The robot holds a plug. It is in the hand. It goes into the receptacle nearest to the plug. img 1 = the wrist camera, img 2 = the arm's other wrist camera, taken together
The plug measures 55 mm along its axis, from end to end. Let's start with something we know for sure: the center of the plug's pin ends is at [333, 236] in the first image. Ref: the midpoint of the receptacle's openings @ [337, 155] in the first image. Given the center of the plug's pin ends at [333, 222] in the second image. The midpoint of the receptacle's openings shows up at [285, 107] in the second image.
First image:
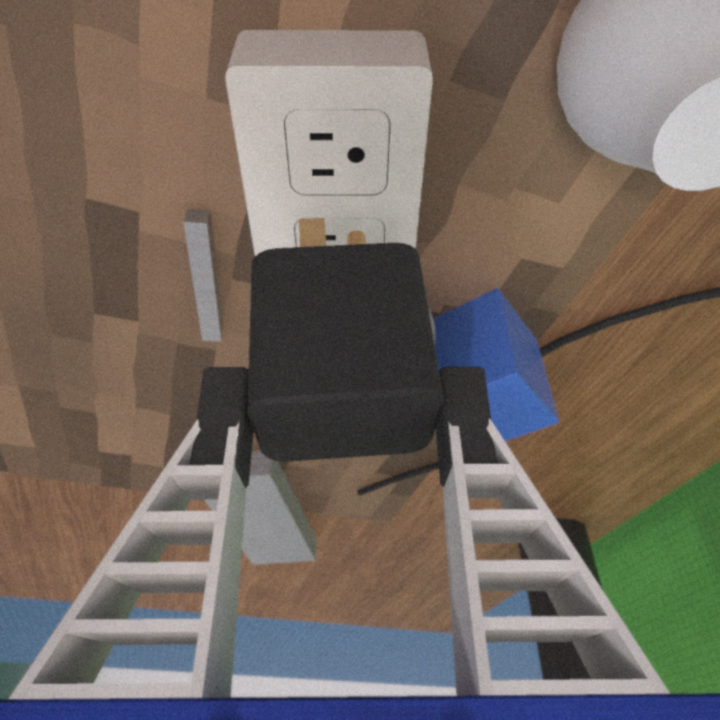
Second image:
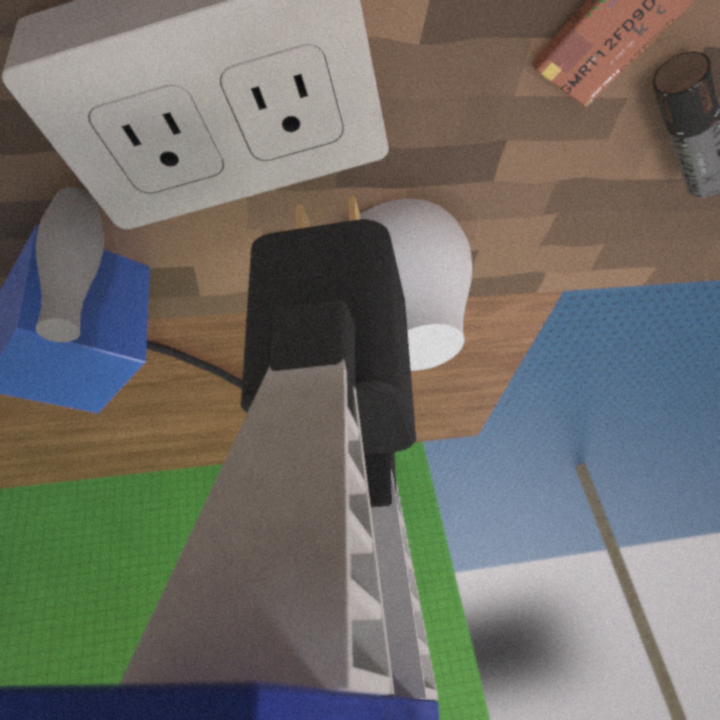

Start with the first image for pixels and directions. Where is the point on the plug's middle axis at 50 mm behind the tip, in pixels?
[345, 410]
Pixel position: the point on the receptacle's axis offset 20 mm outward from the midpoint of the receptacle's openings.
[336, 191]
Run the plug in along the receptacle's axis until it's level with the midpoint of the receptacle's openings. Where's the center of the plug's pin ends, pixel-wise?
[336, 133]
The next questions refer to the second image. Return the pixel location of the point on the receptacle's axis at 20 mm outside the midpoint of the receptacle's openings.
[291, 150]
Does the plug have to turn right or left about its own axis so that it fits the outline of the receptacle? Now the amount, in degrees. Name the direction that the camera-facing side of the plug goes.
0°
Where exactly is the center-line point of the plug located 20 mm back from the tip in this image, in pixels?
[334, 288]
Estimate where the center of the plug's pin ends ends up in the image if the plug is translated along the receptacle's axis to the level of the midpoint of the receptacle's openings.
[309, 99]
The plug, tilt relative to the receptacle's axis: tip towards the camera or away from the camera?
towards
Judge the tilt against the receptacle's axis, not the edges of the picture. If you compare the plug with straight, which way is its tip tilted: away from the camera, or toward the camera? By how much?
Toward the camera, 5 degrees
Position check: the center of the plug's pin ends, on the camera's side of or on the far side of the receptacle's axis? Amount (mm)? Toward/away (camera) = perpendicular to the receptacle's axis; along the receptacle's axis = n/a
camera's side, 1.3 mm
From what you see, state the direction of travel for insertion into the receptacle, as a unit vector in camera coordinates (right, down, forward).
[-0.16, -0.83, 0.53]
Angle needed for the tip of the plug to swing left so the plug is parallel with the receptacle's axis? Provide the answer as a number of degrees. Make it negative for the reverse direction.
8
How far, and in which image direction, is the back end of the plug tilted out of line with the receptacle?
8° to the left
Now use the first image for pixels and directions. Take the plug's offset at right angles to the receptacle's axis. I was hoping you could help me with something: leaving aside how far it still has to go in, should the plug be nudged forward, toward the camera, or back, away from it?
back
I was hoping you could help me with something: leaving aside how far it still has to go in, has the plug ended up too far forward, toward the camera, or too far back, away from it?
forward
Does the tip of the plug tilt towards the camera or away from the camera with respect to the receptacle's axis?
towards
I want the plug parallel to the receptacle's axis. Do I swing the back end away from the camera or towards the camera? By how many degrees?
towards, 8°
